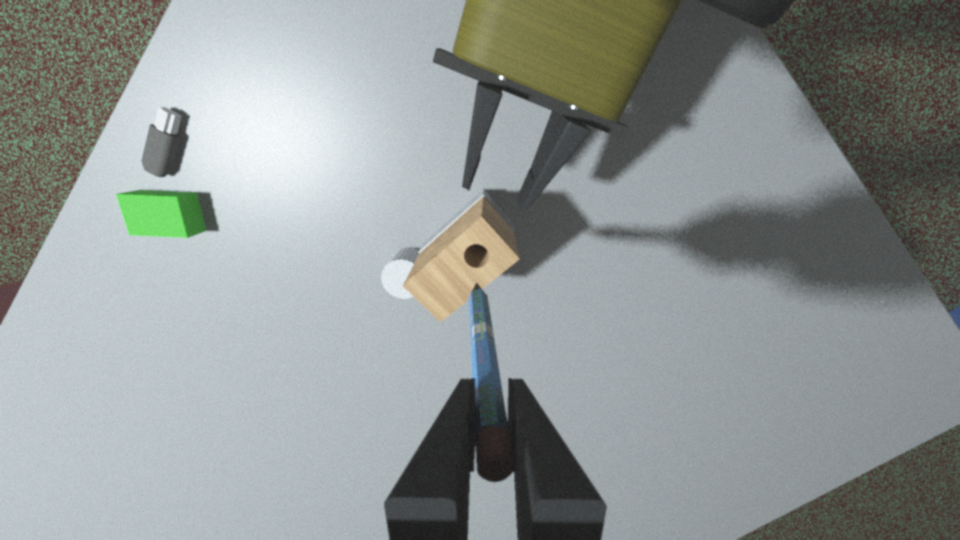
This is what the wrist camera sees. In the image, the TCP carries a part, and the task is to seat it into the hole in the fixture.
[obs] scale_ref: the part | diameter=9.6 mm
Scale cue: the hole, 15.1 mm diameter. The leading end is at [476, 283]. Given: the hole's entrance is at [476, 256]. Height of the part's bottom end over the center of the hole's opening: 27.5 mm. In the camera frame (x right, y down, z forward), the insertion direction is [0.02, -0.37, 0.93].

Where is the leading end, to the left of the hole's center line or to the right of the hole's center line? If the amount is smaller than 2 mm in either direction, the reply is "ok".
ok
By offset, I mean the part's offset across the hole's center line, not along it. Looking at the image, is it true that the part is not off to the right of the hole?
No
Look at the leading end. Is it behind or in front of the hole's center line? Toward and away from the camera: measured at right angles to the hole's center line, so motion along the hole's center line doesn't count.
behind
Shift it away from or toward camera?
Toward
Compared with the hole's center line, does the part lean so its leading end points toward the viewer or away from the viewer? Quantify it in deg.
toward, 0.8°
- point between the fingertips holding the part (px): [491, 401]
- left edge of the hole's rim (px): [463, 255]
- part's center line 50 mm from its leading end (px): [481, 335]
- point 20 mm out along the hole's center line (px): [475, 268]
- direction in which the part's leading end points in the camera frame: [-0.05, -0.39, 0.92]
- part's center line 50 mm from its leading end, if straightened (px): [472, 333]
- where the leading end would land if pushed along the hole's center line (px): [477, 265]
